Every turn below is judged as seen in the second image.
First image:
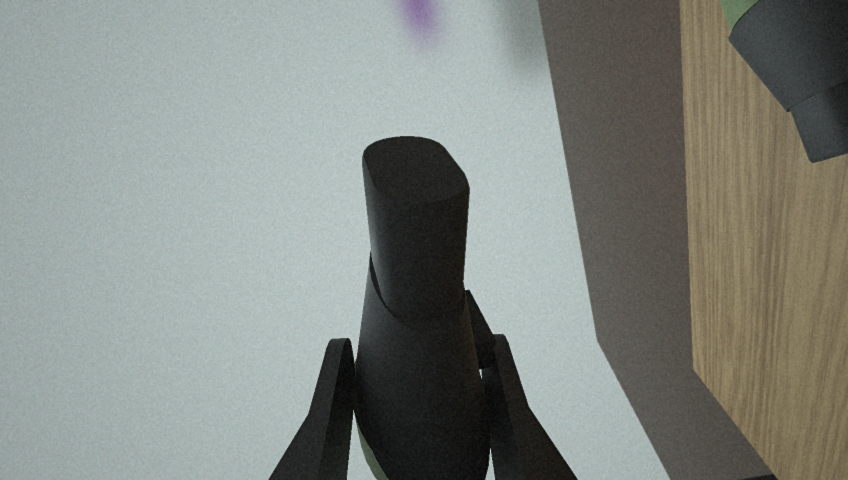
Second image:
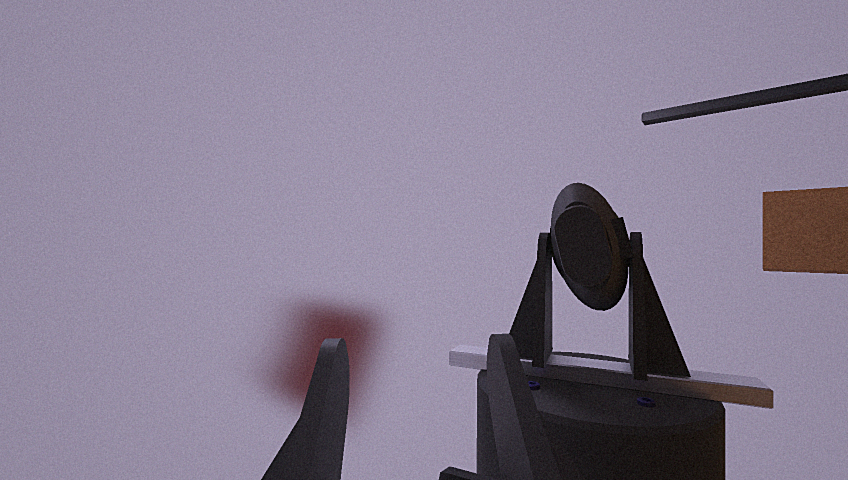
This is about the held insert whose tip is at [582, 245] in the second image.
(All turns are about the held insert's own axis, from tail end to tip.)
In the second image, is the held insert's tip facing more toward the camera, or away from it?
toward
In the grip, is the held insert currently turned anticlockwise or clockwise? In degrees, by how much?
13 deg anticlockwise
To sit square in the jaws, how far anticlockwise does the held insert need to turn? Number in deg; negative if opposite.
-13
